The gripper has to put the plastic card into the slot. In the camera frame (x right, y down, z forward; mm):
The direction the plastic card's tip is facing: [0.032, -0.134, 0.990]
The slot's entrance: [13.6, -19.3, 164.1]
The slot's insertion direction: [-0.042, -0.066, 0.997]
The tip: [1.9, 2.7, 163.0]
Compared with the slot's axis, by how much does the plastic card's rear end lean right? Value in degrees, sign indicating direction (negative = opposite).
-4
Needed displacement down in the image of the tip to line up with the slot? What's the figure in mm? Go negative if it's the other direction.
-21.8
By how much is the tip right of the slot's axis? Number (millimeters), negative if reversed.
-11.7
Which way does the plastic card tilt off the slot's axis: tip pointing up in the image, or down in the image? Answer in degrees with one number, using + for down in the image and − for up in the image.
-4
